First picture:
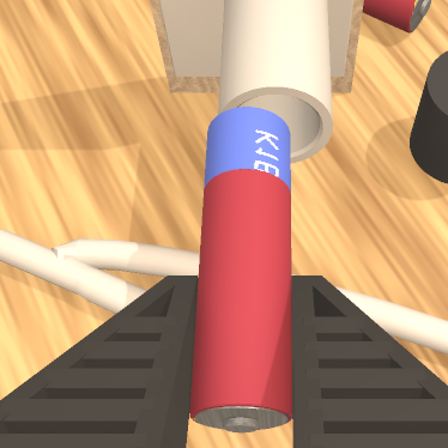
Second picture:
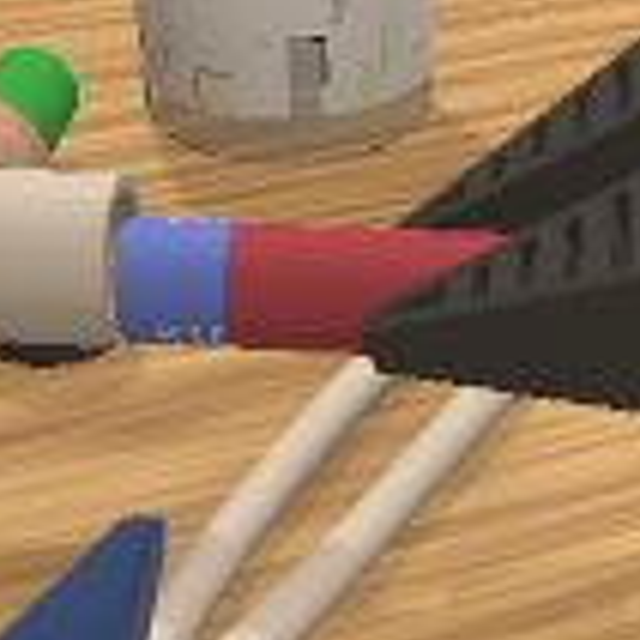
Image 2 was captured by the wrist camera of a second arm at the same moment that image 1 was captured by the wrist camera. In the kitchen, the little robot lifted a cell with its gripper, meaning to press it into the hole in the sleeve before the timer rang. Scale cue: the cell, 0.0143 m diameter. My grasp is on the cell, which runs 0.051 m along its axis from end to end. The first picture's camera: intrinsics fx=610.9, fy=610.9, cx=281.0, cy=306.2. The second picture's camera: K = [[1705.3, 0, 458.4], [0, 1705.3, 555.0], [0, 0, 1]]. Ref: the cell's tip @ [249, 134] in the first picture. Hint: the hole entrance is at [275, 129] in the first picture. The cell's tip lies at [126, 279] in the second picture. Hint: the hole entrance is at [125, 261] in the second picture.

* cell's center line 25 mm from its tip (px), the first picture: [245, 261]
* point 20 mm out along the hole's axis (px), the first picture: [274, 227]
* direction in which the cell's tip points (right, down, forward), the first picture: [0.00, -0.91, 0.41]
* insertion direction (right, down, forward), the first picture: [0.00, -0.91, 0.41]
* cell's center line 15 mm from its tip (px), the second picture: [256, 286]
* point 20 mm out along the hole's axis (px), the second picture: [295, 270]
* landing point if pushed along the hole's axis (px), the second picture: [116, 279]
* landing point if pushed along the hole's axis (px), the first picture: [249, 128]
